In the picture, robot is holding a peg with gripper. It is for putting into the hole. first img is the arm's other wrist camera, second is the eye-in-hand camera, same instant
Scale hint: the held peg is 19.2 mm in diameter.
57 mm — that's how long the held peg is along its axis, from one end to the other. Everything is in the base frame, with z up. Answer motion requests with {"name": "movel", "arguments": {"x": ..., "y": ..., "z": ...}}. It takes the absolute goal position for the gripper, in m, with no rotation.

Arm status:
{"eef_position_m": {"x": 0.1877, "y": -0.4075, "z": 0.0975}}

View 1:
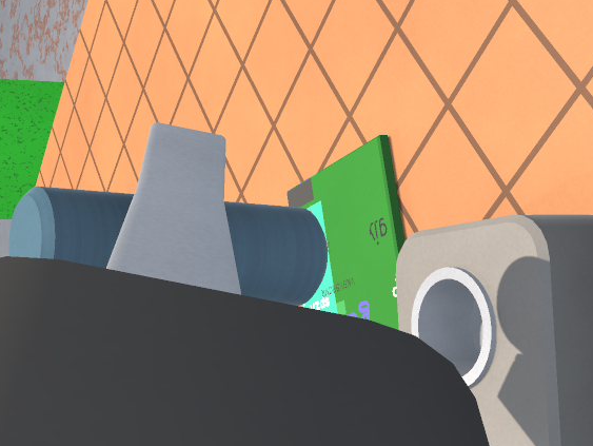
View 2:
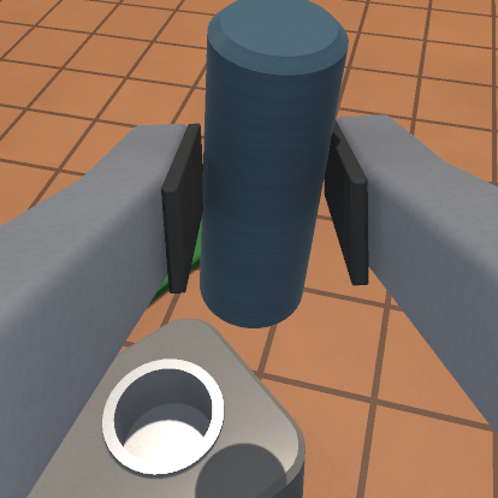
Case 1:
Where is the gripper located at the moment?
{"x": 0.1877, "y": -0.4075, "z": 0.0975}
